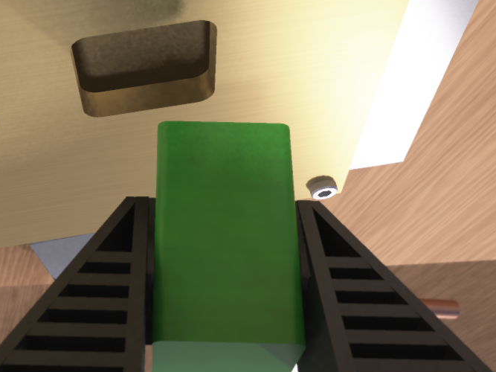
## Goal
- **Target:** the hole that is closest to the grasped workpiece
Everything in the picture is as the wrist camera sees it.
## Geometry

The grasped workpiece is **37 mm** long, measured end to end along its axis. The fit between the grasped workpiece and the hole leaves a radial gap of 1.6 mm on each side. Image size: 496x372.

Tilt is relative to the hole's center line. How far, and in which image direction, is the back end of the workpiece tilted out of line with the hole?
10° to the left

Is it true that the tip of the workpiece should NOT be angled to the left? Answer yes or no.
no

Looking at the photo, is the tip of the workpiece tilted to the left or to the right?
To the right.

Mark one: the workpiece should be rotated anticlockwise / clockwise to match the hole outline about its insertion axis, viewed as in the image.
anticlockwise

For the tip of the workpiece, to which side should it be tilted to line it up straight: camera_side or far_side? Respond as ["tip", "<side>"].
["tip", "camera_side"]

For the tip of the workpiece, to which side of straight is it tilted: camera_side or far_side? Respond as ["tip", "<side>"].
["tip", "far_side"]

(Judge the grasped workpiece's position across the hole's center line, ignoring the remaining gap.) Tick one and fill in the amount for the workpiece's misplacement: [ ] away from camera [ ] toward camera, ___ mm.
Away from camera, 7 mm

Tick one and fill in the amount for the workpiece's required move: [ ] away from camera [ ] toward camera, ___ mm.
Toward camera, 7 mm

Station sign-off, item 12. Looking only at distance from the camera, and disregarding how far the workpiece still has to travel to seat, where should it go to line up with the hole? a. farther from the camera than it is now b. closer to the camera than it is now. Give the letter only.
b

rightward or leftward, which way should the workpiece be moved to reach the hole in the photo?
leftward
